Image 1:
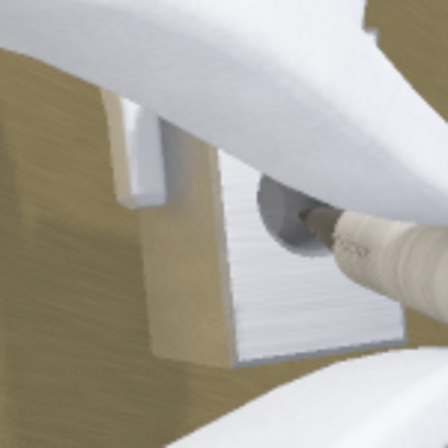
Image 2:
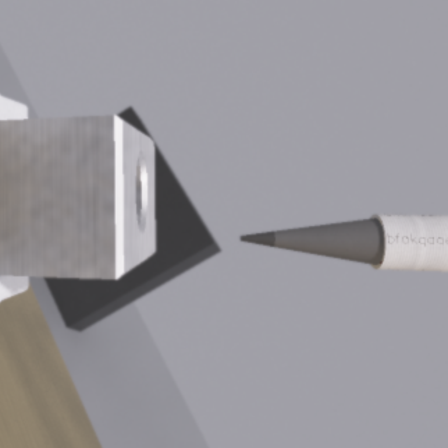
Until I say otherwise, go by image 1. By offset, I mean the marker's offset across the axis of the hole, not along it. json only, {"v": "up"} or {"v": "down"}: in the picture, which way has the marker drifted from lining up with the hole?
{"v": "down"}
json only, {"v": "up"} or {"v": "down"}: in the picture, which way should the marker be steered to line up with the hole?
{"v": "up"}
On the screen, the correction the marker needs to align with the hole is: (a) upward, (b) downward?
(a) upward
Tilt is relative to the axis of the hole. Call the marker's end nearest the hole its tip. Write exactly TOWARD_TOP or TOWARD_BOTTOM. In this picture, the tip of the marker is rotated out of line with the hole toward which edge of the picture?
TOWARD_TOP
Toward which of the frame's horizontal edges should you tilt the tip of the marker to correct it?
Toward the bottom edge
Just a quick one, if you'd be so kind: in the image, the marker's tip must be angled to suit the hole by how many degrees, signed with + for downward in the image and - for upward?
+9°
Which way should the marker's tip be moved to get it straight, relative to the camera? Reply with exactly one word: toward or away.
toward
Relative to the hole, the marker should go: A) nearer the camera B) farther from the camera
B
